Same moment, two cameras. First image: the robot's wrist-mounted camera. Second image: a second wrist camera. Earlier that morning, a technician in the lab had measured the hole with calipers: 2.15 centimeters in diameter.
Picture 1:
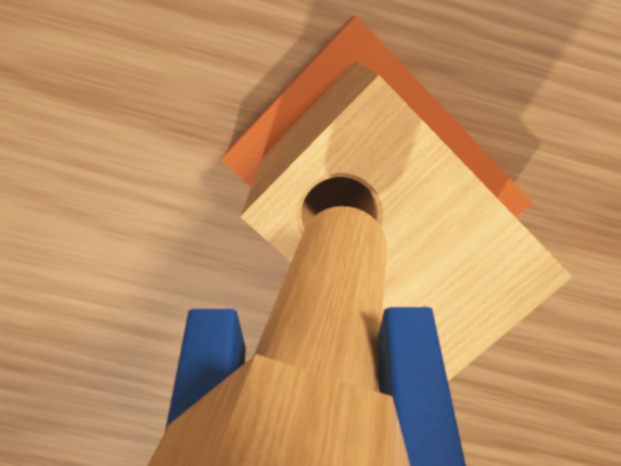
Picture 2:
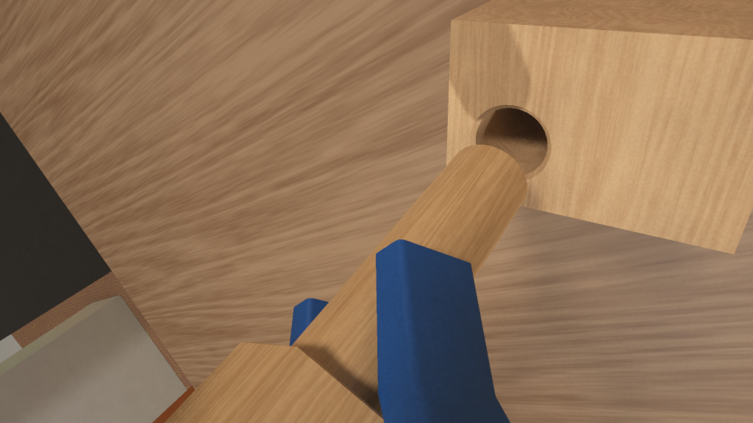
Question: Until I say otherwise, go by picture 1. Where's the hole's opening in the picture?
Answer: (339, 215)
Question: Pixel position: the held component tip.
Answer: (343, 247)
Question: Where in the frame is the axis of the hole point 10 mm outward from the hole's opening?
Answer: (341, 226)
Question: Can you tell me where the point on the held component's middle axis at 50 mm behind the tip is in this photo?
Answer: (316, 364)
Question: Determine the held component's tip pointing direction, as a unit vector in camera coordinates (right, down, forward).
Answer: [0.14, -0.39, 0.91]
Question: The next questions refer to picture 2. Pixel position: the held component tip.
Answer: (487, 179)
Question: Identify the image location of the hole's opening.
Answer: (508, 144)
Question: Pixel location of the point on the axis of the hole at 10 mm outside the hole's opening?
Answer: (497, 158)
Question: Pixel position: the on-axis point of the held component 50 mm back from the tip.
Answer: (388, 313)
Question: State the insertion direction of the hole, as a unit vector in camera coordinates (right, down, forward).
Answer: [0.50, -0.47, 0.73]
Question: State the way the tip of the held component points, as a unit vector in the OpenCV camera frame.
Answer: [0.54, -0.58, 0.61]
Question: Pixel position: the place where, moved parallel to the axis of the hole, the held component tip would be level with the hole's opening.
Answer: (512, 149)
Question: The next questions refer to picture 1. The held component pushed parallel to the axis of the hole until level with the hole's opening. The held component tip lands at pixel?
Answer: (339, 221)
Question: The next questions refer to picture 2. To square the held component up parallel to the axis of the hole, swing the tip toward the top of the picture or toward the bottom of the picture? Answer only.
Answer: down
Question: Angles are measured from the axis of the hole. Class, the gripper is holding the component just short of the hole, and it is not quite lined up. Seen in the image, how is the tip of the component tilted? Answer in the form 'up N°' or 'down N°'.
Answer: up 9°
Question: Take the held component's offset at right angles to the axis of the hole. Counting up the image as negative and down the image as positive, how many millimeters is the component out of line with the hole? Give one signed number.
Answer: +1.2 mm
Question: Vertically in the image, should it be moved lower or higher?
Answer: Higher
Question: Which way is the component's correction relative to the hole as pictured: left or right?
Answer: Left
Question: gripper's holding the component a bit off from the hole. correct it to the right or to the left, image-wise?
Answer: to the left
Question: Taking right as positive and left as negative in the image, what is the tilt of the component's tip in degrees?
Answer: 3°
